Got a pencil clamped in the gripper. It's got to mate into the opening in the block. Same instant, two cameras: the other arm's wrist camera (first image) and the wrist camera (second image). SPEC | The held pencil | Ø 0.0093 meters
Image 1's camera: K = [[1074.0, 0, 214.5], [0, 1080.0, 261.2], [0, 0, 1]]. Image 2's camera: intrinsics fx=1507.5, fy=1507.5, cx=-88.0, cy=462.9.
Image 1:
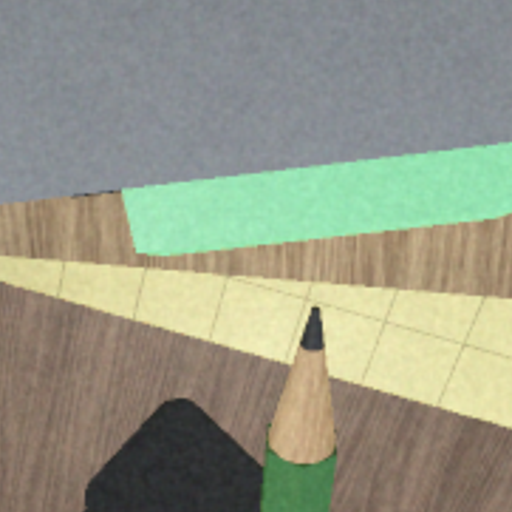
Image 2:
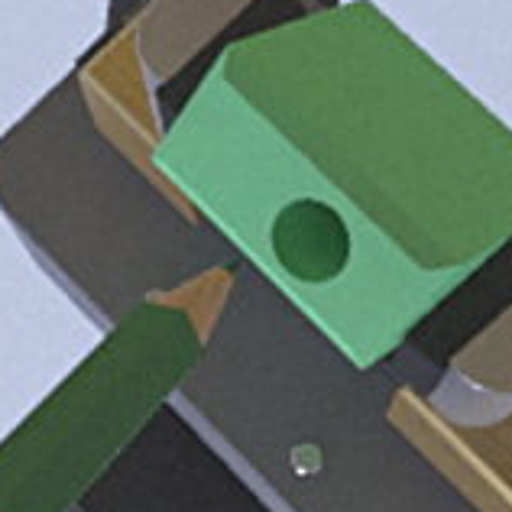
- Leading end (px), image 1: (316, 308)
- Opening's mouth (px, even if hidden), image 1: (283, 207)
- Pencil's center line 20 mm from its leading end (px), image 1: (301, 443)
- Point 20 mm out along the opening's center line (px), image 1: (303, 358)
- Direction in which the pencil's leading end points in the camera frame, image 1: [0.03, -0.82, -0.57]
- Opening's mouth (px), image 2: (310, 241)
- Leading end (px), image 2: (237, 261)
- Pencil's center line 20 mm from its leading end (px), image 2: (159, 343)
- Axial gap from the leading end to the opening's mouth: 13 mm
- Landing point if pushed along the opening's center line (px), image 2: (297, 228)
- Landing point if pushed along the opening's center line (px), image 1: (303, 204)

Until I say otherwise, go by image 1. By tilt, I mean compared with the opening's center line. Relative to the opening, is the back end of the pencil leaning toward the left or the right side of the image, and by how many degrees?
Toward the left side, 11 degrees

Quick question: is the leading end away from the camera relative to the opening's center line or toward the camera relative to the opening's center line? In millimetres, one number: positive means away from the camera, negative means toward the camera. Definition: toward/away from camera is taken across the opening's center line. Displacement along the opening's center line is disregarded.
0

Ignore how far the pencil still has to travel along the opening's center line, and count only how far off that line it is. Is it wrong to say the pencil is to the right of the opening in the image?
No
